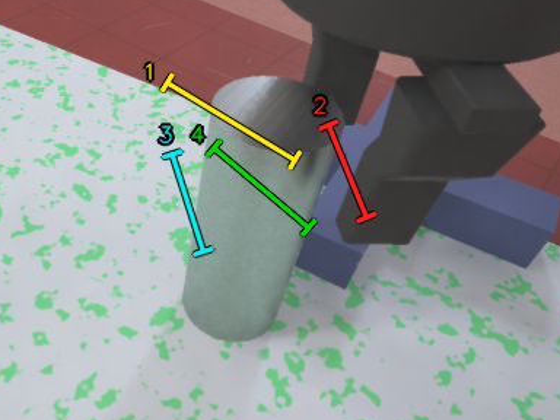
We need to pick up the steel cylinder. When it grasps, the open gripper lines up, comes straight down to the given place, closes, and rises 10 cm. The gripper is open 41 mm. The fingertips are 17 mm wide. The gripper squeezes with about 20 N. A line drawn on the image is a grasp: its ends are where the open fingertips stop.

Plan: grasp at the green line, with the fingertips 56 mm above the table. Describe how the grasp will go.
It's held firmly, and lifts cleanly.
